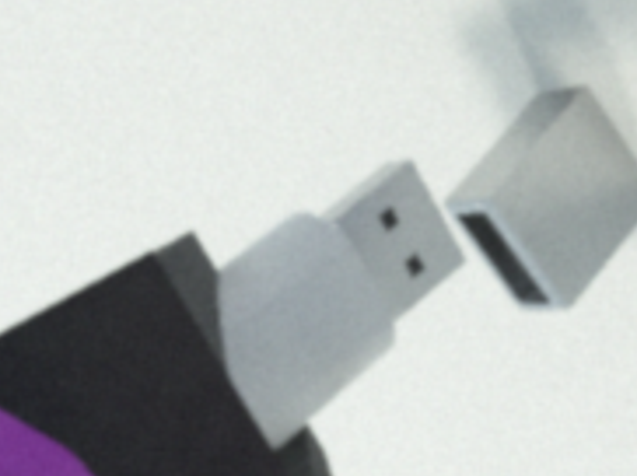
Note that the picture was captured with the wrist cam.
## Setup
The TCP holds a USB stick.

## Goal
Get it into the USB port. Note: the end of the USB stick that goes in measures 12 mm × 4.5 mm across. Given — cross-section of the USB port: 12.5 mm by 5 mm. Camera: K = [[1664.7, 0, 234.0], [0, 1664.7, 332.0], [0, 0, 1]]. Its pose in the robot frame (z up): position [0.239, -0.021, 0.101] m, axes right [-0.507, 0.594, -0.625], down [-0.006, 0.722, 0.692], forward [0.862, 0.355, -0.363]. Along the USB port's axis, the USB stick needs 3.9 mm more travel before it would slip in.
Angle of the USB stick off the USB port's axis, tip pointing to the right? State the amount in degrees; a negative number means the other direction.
+8
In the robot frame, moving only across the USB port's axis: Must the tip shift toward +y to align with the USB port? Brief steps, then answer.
Move to the right ≈ 8.8 mm, along [-0.45, 0.89, 0.00]
Move away from the viewer ≈ 4.4 mm, along [0.89, 0.45, 0.00]
y: 8.8 × 0.89 + 4.4 × 0.45 = 9.8 mm
=> yes
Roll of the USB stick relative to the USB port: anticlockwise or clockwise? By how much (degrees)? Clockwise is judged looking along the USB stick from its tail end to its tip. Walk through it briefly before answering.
Across its tip, its midline runs from (399, 159) to (455, 262)
Matched to the USB port, that would run from (399, 159) to (455, 262)
So it's rolled about 0°
=> 0°
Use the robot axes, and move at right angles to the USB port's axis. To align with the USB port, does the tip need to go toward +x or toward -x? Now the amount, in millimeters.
0.0 mm
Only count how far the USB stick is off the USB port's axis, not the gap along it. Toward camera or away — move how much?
4.4 mm away from the camera.
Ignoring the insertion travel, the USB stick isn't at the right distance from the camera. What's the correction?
Move it farther from the camera.
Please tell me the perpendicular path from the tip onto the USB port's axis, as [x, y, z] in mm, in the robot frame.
[0.0, 9.8, 0.0]
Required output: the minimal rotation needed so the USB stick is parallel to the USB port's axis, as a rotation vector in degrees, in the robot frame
[-9, -1, 0]
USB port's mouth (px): (503, 258)
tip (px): (427, 211)
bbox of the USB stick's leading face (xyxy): [385, 157, 469, 262]
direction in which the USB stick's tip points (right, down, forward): [0.71, -0.57, 0.40]
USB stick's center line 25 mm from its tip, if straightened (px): (269, 391)
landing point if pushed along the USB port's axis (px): (450, 184)
